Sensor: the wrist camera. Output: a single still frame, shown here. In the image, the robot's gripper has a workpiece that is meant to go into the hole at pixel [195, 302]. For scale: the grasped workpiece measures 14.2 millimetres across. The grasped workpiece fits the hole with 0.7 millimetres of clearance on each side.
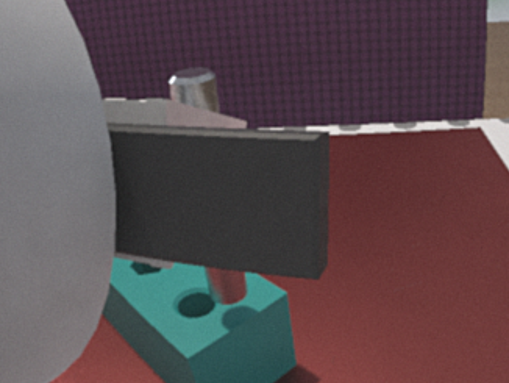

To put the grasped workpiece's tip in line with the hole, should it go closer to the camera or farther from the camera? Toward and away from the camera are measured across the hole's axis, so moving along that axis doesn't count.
Farther
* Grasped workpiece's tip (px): (229, 295)
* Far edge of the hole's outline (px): (193, 290)
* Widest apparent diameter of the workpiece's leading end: 30 px
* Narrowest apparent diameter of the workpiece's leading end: 19 px
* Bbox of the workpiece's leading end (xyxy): [214, 285, 244, 304]
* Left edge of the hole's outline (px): (176, 305)
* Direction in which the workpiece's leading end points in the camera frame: [0.05, 0.94, 0.32]
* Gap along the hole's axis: 9.7 mm
